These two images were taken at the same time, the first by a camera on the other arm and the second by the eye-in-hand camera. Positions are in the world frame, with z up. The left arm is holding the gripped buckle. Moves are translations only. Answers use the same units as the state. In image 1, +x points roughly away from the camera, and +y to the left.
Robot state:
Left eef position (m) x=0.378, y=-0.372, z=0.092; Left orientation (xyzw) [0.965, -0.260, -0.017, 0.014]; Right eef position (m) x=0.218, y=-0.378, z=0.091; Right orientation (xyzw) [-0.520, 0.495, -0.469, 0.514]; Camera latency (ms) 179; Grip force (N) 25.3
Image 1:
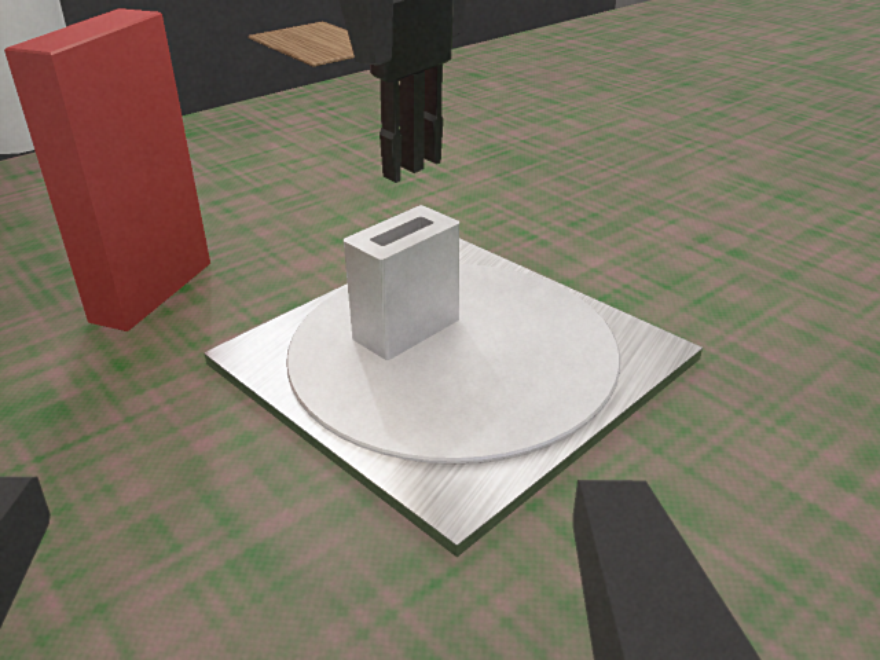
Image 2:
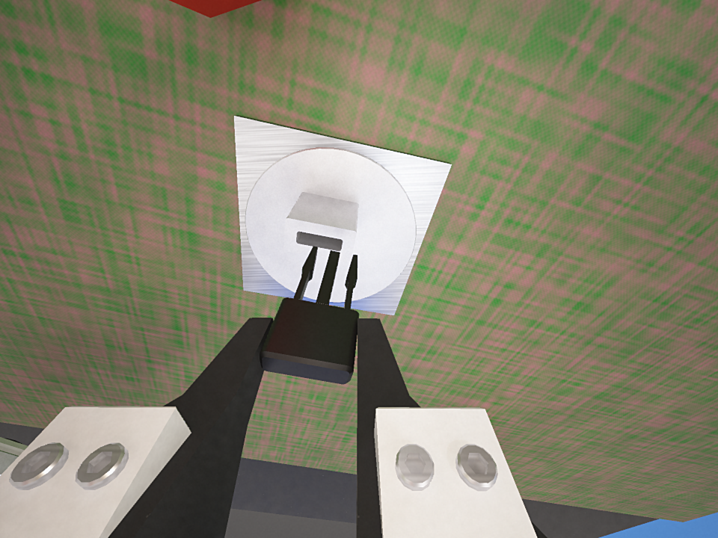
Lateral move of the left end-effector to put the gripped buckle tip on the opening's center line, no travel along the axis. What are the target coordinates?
x=0.370, y=-0.369, z=0.092

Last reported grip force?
25.3 N
